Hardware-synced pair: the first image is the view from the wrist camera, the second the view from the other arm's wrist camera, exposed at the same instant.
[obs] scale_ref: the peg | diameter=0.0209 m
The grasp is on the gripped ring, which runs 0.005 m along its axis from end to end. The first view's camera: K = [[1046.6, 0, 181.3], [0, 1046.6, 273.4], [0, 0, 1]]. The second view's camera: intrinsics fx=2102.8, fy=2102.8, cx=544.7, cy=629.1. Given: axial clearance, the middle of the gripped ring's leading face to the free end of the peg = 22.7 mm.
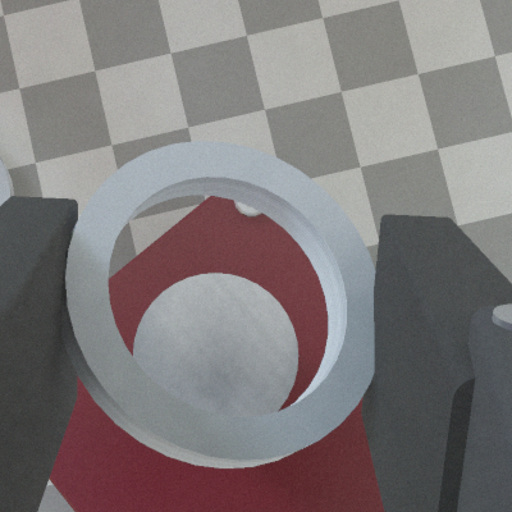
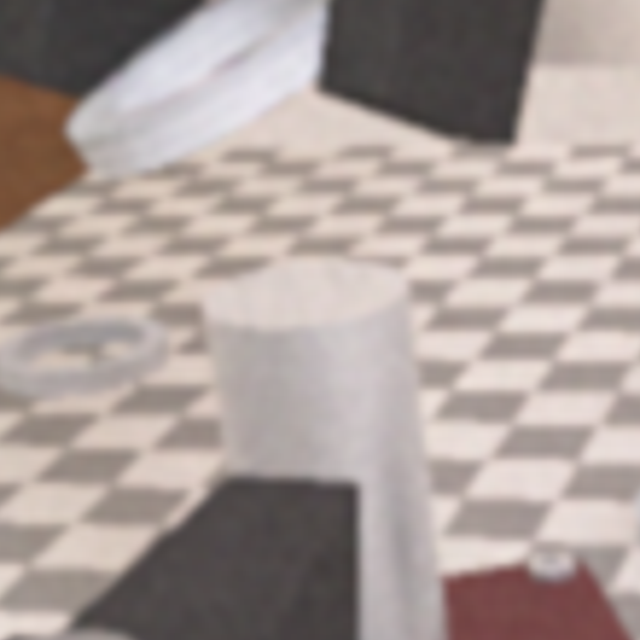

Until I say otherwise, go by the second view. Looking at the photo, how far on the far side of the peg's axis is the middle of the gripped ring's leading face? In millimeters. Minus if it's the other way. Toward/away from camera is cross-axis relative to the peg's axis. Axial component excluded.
-3.5
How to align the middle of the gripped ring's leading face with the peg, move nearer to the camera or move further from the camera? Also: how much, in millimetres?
3.5 mm further
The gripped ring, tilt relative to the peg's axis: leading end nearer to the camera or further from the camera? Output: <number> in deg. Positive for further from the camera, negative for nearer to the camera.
+1
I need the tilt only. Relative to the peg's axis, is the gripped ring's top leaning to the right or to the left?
left
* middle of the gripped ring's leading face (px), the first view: (216, 306)
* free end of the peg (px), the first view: (215, 355)
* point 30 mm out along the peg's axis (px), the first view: (214, 345)
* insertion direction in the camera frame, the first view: [0.04, 0.11, 0.99]
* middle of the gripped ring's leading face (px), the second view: (248, 76)
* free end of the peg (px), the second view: (305, 292)
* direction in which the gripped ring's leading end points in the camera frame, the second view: [0.48, 0.74, 0.47]
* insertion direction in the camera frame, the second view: [0.07, 0.88, 0.46]
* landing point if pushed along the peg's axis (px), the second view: (280, 306)
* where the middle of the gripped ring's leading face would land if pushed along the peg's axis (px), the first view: (217, 320)
